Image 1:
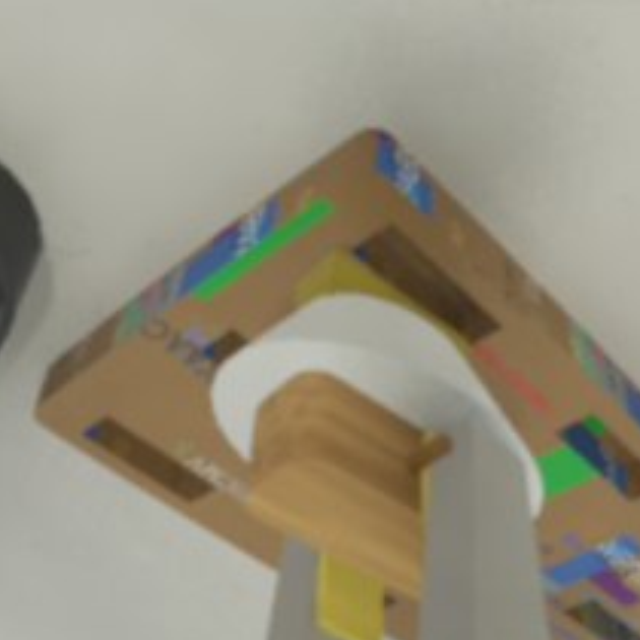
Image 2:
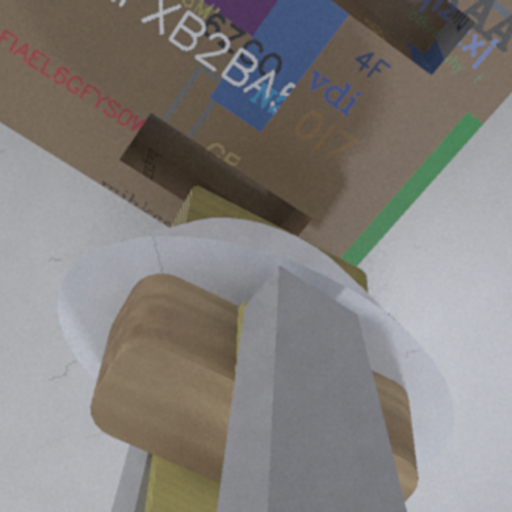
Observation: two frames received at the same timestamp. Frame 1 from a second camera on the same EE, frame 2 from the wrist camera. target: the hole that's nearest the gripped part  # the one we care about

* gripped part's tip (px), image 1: [386, 309]
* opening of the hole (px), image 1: [429, 290]
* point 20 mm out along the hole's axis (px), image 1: [428, 370]
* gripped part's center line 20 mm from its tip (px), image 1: [386, 395]
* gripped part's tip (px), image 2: [268, 248]
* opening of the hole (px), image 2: [217, 189]
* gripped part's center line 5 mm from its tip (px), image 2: [267, 265]
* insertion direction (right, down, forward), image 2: [0.04, -0.60, 0.80]
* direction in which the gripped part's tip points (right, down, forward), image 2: [0.06, -0.62, 0.78]
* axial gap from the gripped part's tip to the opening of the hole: 11.9 mm
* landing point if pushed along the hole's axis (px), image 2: [268, 213]
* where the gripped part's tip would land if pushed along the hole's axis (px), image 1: [389, 262]
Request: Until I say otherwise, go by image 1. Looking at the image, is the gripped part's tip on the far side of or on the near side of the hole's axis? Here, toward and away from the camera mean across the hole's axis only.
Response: near side
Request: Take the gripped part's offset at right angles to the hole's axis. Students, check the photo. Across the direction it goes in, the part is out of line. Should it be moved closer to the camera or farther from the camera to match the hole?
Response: Farther
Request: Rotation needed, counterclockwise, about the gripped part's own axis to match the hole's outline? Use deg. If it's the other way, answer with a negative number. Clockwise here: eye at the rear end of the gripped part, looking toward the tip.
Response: -6
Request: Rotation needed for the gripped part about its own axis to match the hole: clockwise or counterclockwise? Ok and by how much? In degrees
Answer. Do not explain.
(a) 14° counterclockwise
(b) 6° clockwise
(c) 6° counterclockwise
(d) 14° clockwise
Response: b
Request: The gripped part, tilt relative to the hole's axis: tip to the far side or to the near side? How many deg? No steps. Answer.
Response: far side, 1°
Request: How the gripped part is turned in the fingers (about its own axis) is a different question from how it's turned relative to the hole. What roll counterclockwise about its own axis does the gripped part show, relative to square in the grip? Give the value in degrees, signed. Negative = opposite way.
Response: 6
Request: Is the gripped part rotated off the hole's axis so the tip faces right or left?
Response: left
